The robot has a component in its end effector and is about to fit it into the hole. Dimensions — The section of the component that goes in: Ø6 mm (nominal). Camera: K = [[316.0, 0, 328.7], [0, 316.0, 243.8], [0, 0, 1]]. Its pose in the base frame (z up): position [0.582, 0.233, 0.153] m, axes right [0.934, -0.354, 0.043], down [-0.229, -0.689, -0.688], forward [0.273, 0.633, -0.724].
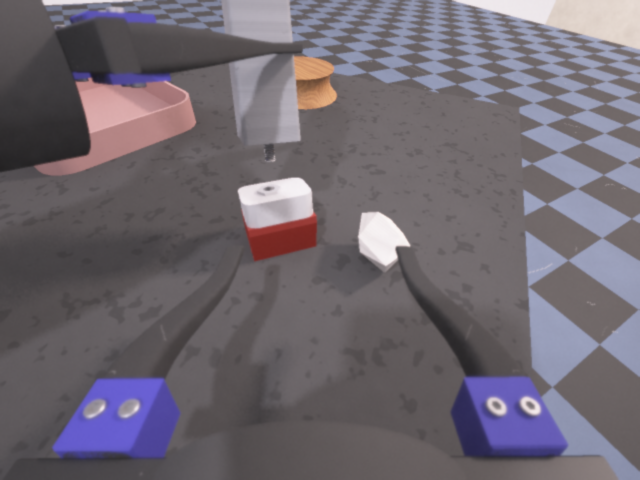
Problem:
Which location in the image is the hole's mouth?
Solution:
(269, 188)

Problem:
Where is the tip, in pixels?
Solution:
(270, 160)

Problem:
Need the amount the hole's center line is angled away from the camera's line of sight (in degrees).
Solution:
69

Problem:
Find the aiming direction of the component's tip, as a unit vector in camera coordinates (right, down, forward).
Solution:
[0.01, 0.87, 0.50]

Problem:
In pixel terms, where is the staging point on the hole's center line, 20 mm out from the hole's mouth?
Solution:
(263, 155)

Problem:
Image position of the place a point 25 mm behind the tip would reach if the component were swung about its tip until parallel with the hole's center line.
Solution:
(263, 114)

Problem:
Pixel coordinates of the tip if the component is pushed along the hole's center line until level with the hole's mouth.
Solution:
(274, 186)

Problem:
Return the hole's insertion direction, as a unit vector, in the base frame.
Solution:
[0.00, -0.26, -0.97]

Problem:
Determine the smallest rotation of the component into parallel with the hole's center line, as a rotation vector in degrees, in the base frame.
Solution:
[1, -3, 1]

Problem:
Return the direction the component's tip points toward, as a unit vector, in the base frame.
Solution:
[-0.05, -0.28, -0.96]

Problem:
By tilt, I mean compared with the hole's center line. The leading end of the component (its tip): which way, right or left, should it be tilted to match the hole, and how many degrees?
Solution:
Right, 3°

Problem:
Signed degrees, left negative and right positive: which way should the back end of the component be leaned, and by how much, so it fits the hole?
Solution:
-3°

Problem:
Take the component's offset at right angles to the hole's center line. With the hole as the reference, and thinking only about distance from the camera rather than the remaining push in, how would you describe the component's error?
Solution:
Further from the camera than the target

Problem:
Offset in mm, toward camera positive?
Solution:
-2.4 mm

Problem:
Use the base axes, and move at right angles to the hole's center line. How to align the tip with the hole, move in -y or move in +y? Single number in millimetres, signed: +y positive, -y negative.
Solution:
-1.9

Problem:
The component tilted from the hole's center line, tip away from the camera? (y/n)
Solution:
No
